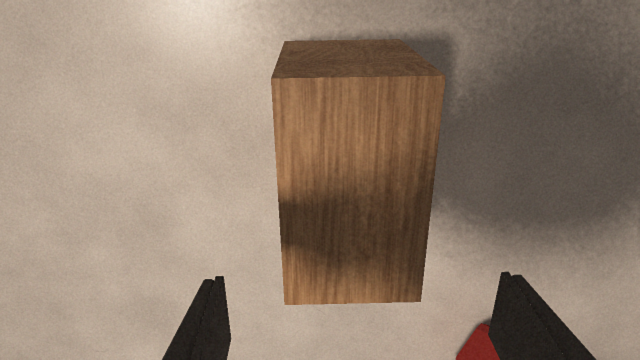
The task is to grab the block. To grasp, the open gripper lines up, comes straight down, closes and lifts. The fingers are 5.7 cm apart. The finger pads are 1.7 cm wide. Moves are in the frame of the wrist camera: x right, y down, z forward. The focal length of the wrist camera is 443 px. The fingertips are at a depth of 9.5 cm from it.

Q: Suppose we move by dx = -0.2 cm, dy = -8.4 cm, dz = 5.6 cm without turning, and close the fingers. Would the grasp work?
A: No

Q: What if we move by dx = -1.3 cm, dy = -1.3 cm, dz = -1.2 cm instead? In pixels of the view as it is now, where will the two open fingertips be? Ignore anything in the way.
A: [144, 255] and [447, 251]

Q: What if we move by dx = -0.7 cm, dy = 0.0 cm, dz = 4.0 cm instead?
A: [232, 269] and [418, 266]

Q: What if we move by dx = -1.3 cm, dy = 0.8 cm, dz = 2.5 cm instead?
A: [197, 310] and [408, 306]

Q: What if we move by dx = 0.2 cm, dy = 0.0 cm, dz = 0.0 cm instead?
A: [239, 307] and [504, 303]

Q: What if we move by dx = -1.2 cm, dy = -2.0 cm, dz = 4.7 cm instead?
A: [219, 202] and [397, 200]

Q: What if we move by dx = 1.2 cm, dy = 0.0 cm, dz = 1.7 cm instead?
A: [288, 288] and [513, 285]

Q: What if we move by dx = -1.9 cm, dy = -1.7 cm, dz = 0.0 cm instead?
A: [139, 226] and [405, 222]
